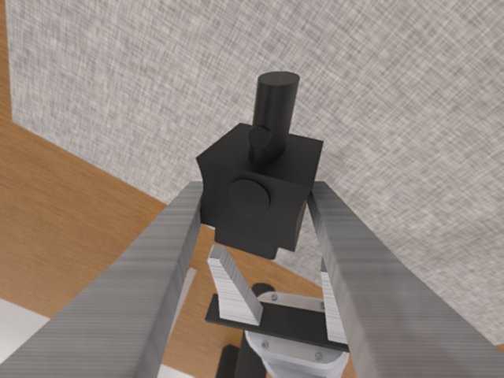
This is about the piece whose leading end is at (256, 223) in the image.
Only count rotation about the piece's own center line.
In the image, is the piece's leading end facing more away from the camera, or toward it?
away
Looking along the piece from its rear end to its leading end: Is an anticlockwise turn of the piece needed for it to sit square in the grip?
yes
